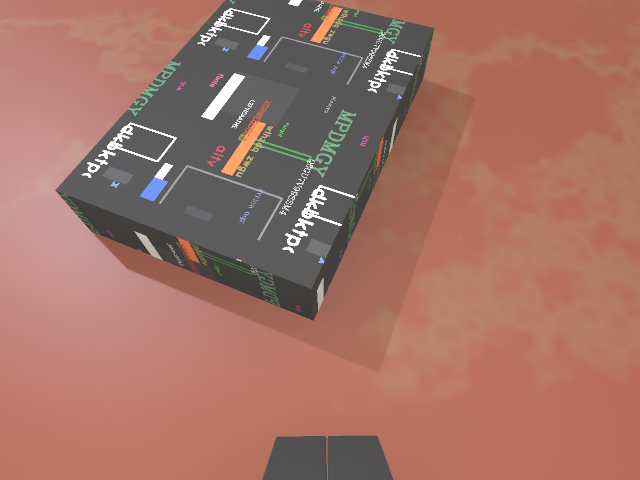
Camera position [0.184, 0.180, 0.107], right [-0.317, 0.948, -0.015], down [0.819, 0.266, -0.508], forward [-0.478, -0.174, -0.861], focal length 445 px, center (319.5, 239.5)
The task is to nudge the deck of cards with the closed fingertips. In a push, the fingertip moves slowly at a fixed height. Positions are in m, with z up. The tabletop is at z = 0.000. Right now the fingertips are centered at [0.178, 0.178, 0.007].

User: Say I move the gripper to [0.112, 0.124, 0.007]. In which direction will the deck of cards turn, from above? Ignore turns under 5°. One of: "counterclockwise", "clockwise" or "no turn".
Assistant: clockwise

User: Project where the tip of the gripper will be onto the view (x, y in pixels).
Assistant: [223, 162]

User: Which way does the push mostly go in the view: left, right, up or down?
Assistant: up

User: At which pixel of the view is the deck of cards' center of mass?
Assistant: [271, 124]

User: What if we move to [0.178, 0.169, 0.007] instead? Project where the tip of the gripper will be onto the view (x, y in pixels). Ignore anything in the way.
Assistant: [286, 455]
